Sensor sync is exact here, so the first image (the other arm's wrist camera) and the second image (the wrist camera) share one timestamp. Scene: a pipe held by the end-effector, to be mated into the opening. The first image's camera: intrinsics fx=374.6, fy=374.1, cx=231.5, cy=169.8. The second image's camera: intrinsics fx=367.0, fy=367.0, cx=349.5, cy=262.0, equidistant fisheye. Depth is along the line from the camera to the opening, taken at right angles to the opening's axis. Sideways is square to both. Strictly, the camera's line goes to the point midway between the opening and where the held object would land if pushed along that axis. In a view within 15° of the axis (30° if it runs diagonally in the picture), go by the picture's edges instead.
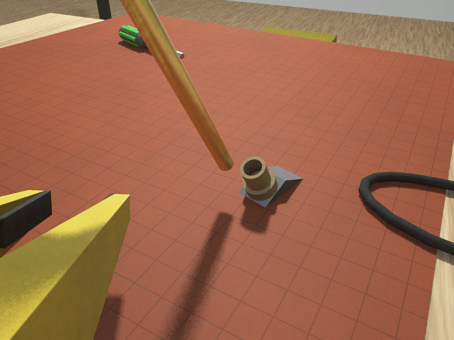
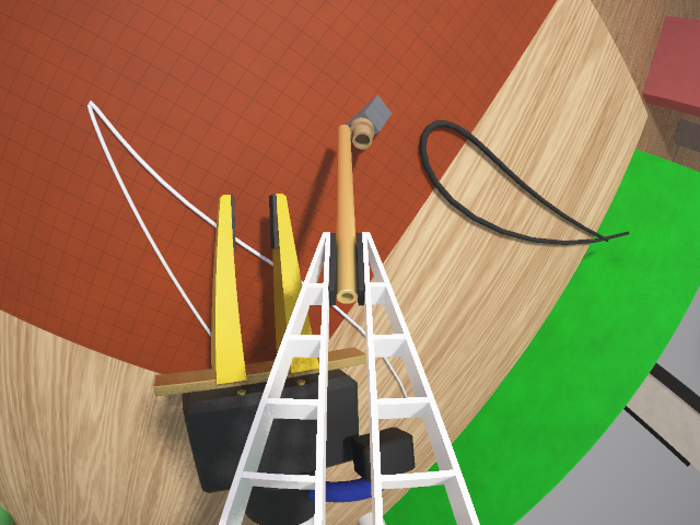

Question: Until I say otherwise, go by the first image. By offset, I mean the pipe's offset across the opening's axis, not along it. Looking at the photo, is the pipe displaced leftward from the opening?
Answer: Yes
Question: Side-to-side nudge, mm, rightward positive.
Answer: 10.2 mm
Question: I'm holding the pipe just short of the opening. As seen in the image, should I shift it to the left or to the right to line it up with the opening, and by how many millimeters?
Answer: To the right, 10.2 mm
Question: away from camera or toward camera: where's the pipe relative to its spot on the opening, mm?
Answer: away from camera, 8.7 mm
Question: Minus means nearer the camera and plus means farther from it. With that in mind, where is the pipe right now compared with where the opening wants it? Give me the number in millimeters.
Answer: +8.7 mm
